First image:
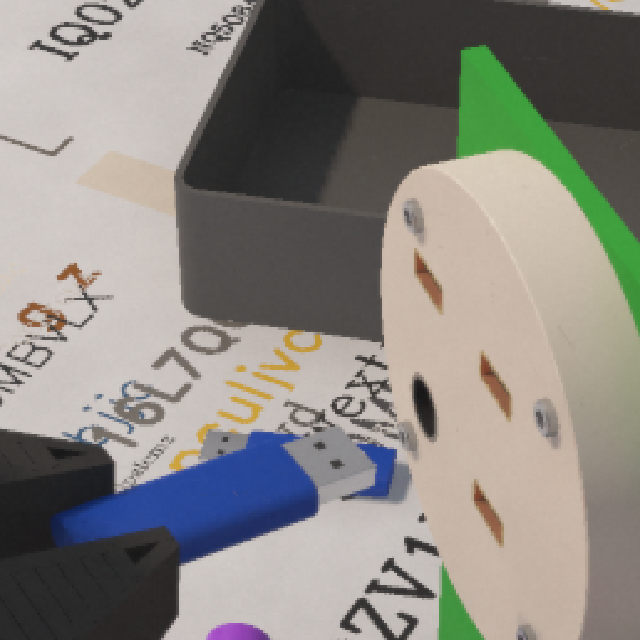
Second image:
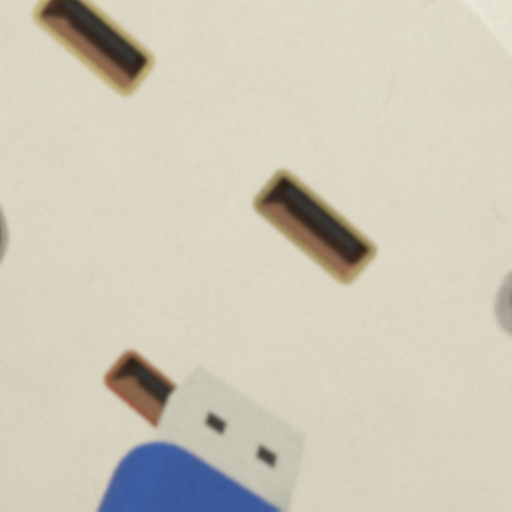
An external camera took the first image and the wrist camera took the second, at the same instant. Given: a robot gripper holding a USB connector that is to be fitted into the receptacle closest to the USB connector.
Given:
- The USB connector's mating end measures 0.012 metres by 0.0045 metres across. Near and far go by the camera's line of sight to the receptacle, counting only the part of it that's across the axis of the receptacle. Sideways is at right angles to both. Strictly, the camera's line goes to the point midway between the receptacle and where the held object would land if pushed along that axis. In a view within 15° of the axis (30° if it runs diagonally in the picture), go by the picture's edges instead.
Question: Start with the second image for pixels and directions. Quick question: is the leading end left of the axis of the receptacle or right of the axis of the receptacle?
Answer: right

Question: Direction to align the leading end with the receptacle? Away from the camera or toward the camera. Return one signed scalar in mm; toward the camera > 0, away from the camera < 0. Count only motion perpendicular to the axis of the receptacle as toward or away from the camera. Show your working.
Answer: The second image: leading end at x=239, y=415, receptacle at x=314, y=227
The first image: leading end at x=356, y=454, receptacle at x=495, y=385
Let g be the gap along the axis, d the offset away from the second image's camera, and s the offset to the right in the second image
s ≈ 5.2 mm
In the second image it looks 16.9 mm out along the axis: 0.52 g + 0.85 d - 0.03 s = 16.9
In the first image it looks 25.3 mm out along the axis: 0.95 g + 0.21 d - 0.25 s = 25.3
Solving: g = 27.2 mm, d = 3.4 mm
=> +3.4

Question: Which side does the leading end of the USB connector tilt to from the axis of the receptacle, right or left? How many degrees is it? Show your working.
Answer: Leading end at x=239, y=415
10 mm back along its center line: x=215, y=490
If it were straight, that would be at x=191, y=482
The difference has a component of 24.1 px right
At about 12.16 px/mm, that's 24.1 / 12.16 = 2.0 mm
Its rear end leans asin(2.0 / 10) = 12° that way, so its leading end points left
=> left, 12°
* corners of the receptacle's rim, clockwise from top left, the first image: x=482, y=353, x=510, y=397, x=509, y=418, x=481, y=374
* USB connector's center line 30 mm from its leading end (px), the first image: x=198, y=510
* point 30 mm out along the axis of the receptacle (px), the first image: x=331, y=426
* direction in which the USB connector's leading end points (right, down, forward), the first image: [0.83, -0.30, 0.47]
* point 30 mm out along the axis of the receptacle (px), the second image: x=197, y=371
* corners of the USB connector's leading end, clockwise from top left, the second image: x=197, y=362, x=308, y=434, x=278, y=467, x=168, y=396
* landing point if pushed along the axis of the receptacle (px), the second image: x=338, y=276
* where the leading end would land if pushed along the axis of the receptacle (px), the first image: x=507, y=417
